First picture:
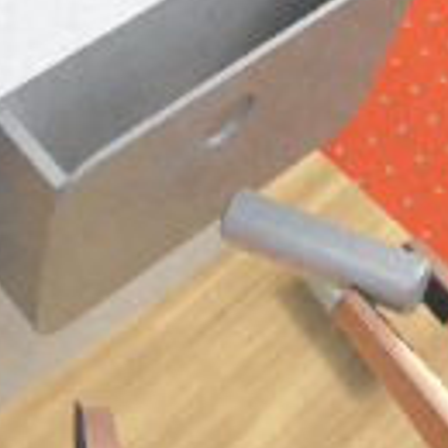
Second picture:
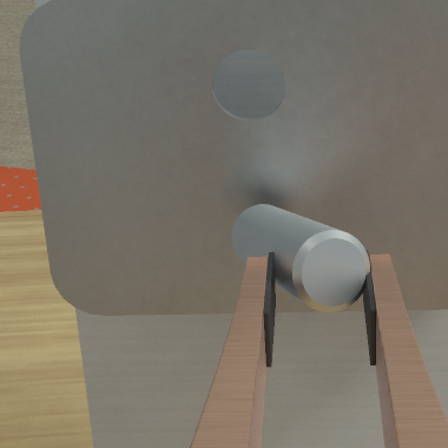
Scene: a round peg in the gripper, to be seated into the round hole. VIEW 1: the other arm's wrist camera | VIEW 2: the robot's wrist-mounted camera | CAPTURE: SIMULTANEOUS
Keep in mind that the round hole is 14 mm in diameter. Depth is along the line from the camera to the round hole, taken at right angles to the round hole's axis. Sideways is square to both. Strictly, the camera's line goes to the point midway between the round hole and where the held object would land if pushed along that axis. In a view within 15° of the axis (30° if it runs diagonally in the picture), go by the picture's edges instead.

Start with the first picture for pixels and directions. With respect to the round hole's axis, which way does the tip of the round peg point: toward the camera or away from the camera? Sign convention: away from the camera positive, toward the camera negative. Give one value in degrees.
7

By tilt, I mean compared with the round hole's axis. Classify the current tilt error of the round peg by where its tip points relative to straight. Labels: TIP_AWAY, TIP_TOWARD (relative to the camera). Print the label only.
TIP_AWAY

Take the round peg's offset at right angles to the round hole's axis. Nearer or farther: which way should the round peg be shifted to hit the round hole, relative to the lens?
Nearer

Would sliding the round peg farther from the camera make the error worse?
Yes

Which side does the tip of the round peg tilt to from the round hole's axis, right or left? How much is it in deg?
25 deg left

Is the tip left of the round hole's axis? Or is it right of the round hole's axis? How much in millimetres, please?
12.1 mm left

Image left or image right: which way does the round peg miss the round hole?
Image left
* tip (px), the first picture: (231, 214)
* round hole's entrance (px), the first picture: (227, 120)
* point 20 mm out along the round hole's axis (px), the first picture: (300, 196)
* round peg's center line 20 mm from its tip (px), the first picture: (319, 249)
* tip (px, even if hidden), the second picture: (261, 235)
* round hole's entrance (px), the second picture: (248, 85)
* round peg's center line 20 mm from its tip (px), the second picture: (290, 250)
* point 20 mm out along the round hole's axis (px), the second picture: (240, 119)
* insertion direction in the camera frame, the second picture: [0.01, -0.34, 0.94]
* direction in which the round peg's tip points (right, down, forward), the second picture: [-0.30, -0.02, 0.95]
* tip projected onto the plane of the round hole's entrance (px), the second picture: (262, 219)
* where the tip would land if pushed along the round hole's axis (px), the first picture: (208, 190)

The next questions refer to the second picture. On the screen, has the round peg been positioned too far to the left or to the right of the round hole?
It has been positioned too far to the right.
